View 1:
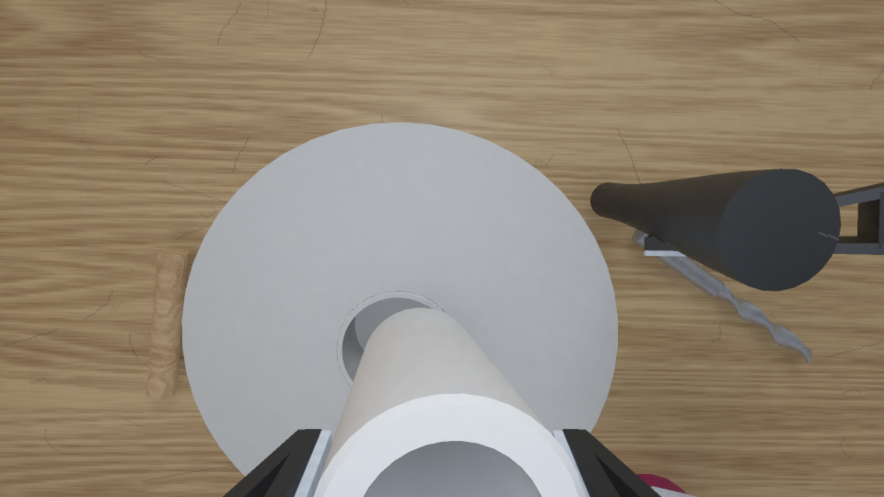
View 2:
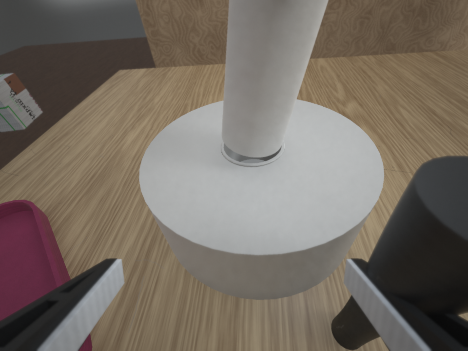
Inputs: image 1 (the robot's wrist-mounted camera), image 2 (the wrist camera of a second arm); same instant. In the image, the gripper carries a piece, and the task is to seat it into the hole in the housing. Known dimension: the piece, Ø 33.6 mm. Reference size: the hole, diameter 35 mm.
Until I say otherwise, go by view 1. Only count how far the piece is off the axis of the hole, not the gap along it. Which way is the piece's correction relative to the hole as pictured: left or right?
Left
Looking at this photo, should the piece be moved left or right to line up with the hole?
It should be moved left.
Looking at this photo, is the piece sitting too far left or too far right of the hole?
It's sitting too far right.
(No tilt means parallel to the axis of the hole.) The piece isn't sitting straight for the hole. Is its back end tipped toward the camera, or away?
Toward
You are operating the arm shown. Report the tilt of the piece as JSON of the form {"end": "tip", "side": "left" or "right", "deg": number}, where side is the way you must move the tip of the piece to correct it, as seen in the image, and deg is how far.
{"end": "tip", "side": "right", "deg": 3}
